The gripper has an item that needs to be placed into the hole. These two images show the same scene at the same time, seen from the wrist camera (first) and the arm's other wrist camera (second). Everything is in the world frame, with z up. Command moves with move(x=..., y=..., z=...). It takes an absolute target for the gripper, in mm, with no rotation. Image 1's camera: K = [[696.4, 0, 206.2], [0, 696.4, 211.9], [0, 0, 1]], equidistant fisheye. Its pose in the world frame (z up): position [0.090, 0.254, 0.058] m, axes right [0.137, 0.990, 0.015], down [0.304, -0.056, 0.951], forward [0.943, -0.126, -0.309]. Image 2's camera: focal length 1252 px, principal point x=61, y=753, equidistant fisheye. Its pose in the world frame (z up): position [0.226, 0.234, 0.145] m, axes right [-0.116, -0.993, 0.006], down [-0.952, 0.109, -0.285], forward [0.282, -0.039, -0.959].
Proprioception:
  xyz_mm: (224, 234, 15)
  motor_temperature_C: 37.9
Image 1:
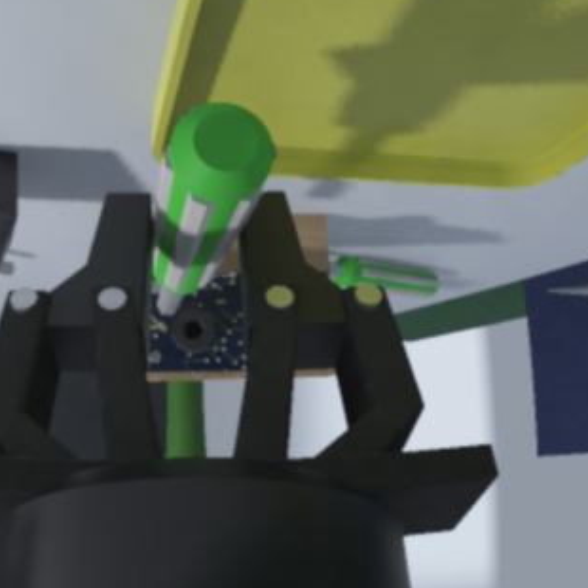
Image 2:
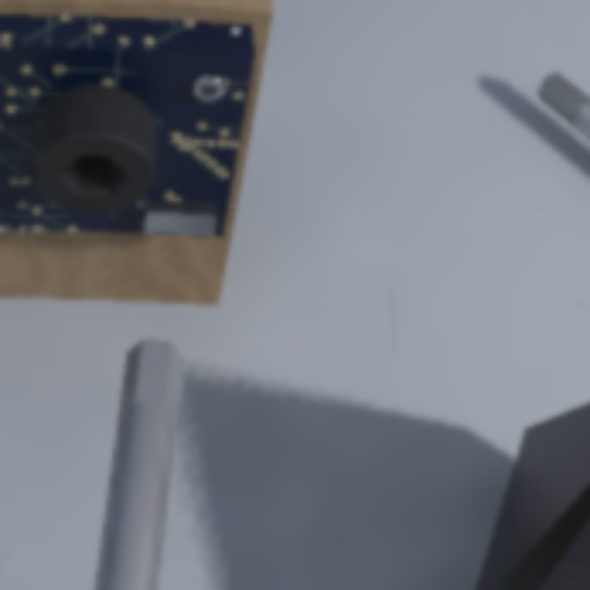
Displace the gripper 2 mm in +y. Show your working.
Now at (224, 234, 15)
Move by (0, 2, 0)
x: 224 + 0 = 224
y: 234 + 2 = 236
z: 15 + 0 = 15
Answer: move(x=224, y=236, z=15)

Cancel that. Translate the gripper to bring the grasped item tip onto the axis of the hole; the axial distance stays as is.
move(x=225, y=242, z=19)

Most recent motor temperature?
37.9 C
